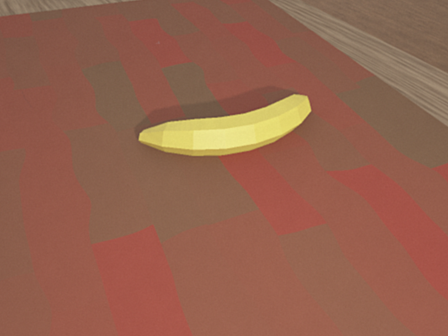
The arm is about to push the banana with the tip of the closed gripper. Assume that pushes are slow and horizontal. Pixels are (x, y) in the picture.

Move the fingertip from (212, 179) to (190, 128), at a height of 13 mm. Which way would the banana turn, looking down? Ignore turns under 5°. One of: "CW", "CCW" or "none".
CW

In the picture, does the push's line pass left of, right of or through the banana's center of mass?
Left of it

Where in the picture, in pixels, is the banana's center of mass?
(242, 127)
